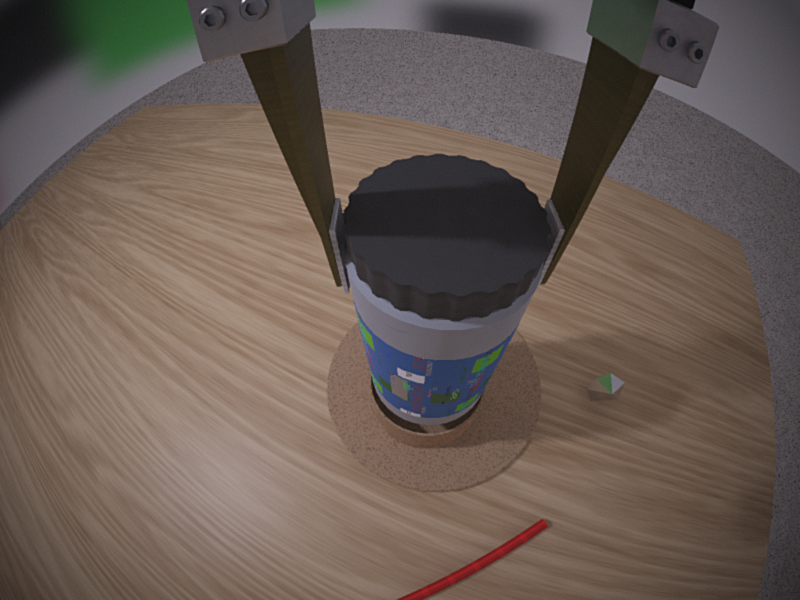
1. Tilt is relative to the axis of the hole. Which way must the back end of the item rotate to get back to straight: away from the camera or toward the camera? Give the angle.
Away from the camera, 2°

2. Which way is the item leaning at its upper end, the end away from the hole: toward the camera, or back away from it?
Toward the camera
